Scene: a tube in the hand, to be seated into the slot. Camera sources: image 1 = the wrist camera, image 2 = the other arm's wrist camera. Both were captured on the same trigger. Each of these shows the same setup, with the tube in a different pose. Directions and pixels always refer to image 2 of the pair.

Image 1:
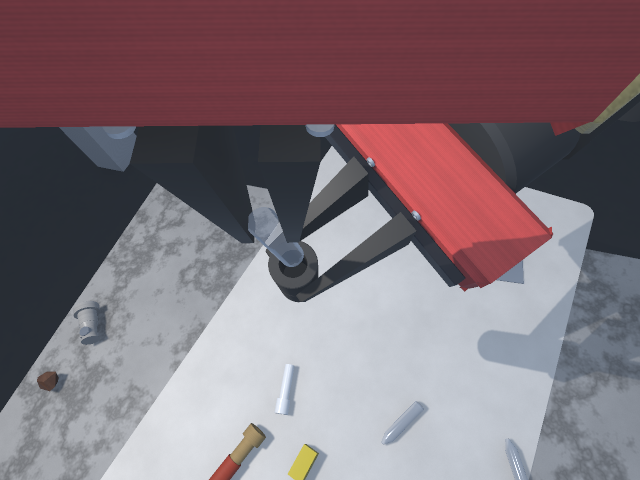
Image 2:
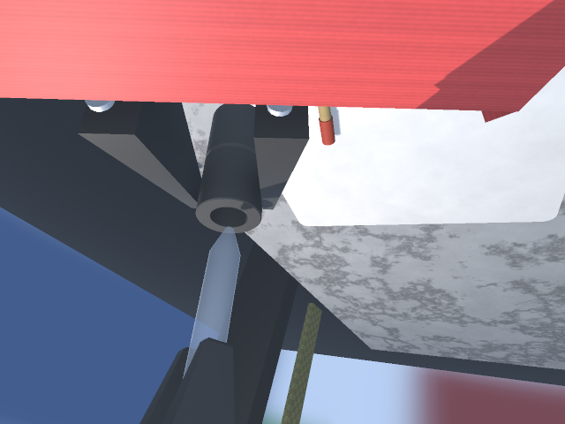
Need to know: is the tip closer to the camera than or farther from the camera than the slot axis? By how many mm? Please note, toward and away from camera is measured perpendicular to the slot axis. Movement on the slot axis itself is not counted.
Closer, 2 mm

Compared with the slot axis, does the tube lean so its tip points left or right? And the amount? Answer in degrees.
Right, 4 deg

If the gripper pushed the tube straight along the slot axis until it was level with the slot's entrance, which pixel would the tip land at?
(231, 215)

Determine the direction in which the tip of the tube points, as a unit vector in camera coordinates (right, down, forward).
[0.09, -0.89, 0.46]

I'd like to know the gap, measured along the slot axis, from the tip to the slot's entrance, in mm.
6 mm

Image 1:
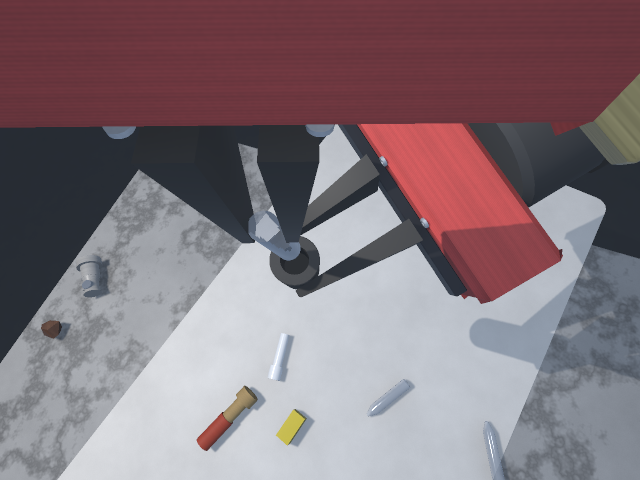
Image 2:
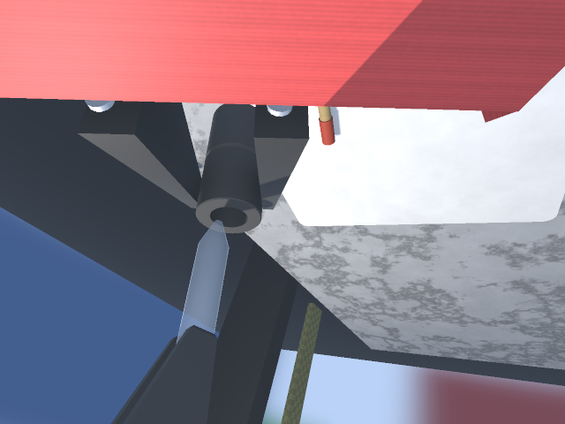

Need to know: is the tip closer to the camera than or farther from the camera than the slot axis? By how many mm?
Closer, 1 mm

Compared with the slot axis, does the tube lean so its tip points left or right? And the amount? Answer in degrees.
Right, 3 deg

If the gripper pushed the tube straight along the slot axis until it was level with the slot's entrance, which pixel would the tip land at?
(219, 215)

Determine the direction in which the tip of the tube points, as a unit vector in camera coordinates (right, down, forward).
[0.08, -0.87, 0.48]

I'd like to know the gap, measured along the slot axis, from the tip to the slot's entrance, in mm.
3 mm

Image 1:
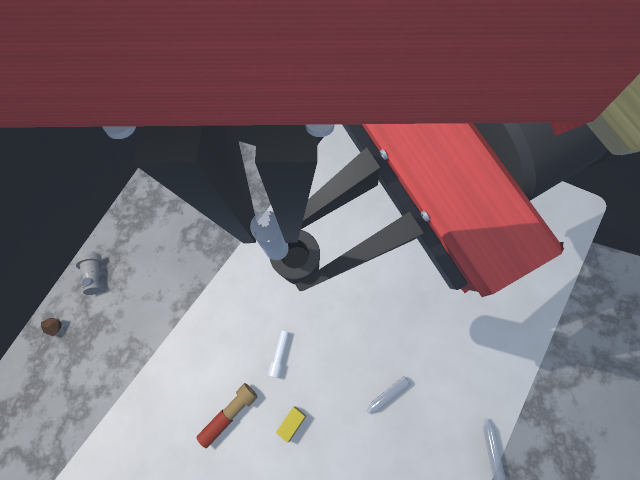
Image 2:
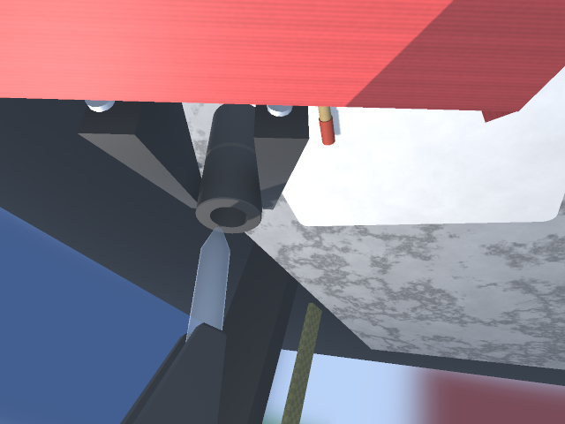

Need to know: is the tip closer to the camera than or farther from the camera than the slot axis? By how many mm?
Farther, 7 mm

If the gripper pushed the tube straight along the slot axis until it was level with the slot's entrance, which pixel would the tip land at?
(218, 226)

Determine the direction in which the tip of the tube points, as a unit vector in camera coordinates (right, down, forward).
[-0.01, -0.81, 0.59]

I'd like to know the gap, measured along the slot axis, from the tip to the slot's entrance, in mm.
1 mm

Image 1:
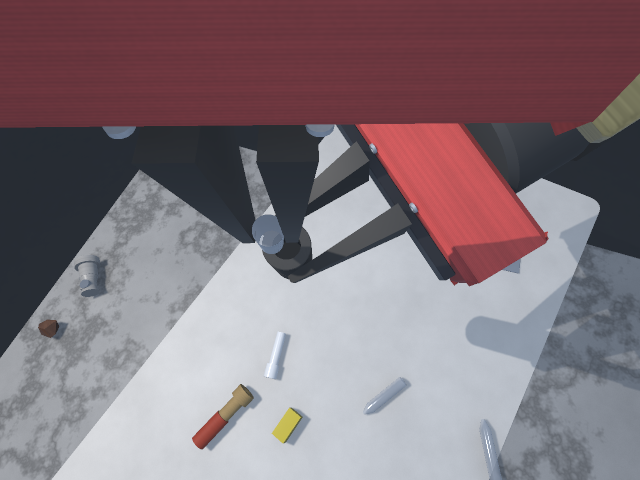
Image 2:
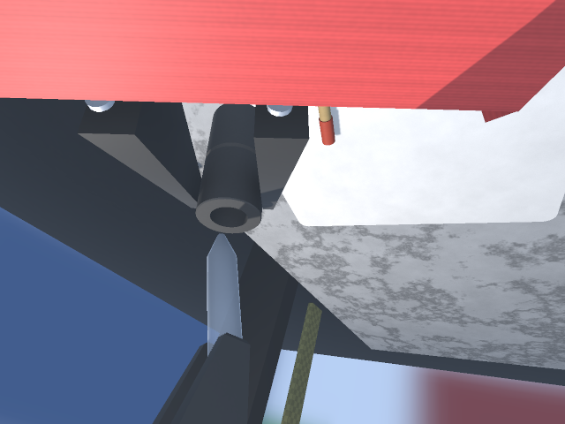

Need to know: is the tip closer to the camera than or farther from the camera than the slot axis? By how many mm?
Farther, 6 mm

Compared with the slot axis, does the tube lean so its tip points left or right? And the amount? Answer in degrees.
Left, 8 deg

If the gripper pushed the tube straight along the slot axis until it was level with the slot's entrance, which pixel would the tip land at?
(222, 225)

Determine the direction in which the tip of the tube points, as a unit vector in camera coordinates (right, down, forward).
[-0.14, -0.80, 0.58]

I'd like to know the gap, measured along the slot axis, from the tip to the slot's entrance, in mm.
4 mm
